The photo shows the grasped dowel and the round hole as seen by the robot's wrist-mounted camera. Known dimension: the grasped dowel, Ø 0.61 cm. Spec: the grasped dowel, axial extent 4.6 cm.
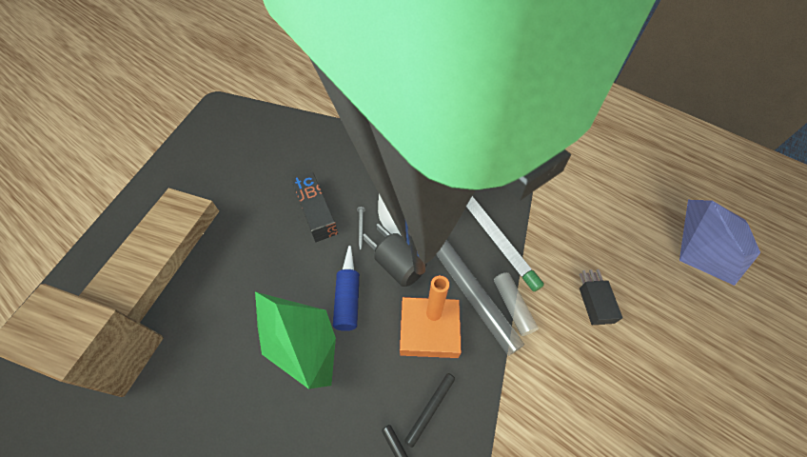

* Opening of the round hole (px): (440, 284)
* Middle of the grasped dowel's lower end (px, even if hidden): (420, 269)
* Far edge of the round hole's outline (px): (440, 278)
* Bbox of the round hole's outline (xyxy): [434, 278, 446, 289]
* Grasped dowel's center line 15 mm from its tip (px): (418, 258)
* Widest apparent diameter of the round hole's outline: 12 px
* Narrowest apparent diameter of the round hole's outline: 11 px
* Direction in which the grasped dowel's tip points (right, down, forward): [0.08, 0.45, 0.89]
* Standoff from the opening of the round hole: 10.9 mm
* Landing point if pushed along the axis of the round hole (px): (419, 278)
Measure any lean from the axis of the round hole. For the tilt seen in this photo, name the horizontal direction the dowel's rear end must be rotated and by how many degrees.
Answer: Right, 4.3°
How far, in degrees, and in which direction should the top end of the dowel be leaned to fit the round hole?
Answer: 4.3° to the right
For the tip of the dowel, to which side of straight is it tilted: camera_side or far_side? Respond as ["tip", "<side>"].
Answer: ["tip", "far_side"]
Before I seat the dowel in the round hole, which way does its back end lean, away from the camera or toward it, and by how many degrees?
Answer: Toward the camera, by 5.8 degrees.
